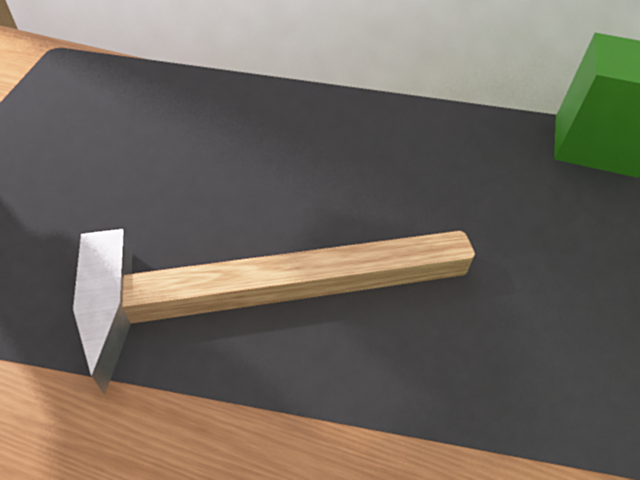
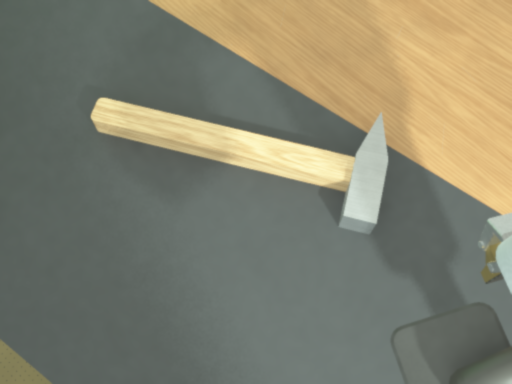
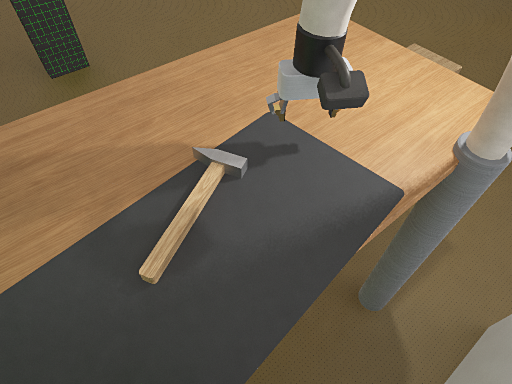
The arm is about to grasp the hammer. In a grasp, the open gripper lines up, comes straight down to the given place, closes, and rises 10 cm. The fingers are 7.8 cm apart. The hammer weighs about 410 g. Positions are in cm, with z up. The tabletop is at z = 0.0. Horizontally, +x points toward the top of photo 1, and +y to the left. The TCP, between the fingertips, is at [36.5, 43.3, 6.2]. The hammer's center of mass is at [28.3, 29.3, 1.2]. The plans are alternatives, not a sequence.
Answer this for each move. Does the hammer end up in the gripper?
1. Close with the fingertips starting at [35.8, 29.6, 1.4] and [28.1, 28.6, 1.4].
No.
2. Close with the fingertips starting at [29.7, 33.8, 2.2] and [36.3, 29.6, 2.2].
No.
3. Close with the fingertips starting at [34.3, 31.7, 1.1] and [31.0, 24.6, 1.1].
No.
